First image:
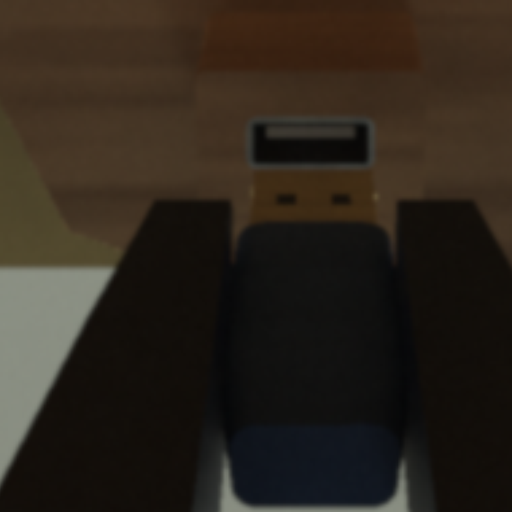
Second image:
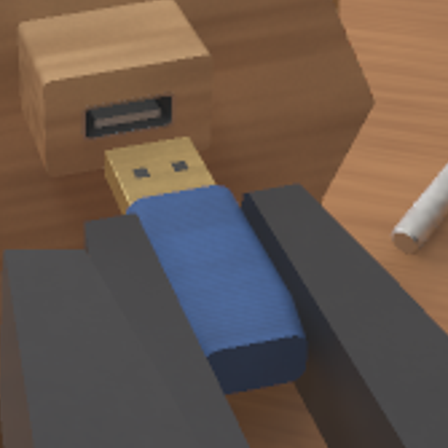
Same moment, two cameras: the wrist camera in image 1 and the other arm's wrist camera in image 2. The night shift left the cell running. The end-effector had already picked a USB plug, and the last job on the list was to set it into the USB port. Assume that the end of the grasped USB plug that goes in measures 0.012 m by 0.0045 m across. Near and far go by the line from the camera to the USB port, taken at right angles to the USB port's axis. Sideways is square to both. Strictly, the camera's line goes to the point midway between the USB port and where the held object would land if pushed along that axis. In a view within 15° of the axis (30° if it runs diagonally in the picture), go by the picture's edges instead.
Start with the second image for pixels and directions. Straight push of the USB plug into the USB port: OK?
Yes. It's lined up and straight, so slide it straight in.
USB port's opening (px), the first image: (310, 143)
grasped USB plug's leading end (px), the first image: (313, 186)
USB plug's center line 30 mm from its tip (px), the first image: (314, 401)
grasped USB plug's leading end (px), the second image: (146, 155)
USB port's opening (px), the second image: (129, 116)
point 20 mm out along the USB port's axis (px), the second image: (178, 212)
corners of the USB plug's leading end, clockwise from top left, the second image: (103, 149), (189, 135), (188, 160), (104, 175)
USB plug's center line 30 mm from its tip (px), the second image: (231, 321)
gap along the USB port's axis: 8 mm
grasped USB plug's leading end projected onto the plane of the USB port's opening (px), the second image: (126, 117)
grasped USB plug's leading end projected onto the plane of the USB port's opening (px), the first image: (313, 143)
